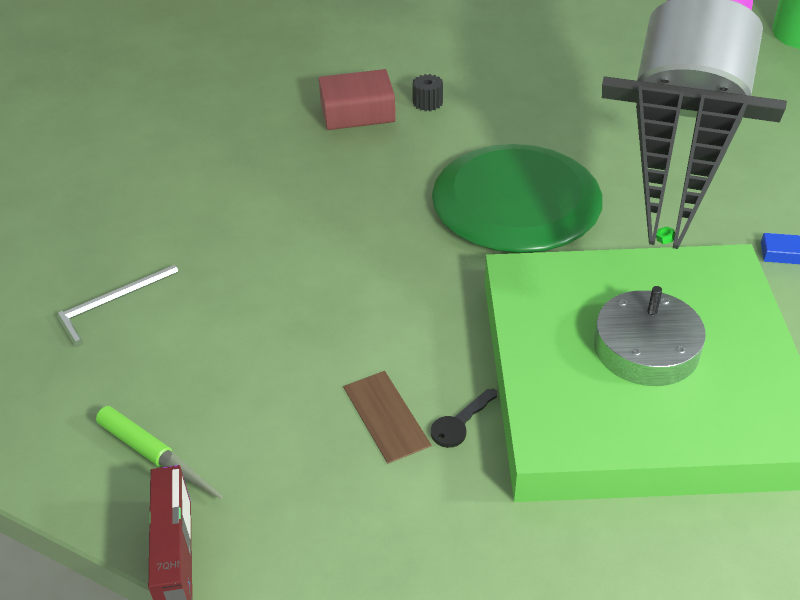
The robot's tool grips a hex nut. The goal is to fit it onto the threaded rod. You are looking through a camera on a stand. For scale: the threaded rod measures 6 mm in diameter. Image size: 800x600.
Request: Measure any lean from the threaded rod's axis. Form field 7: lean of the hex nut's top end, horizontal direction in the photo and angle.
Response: Left, 17°
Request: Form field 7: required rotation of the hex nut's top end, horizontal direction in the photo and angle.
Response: Right, 17°
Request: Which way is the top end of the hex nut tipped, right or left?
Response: It's tipped left.
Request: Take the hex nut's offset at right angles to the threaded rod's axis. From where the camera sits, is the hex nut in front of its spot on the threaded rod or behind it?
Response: behind
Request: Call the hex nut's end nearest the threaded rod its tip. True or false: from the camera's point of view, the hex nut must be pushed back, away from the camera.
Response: False
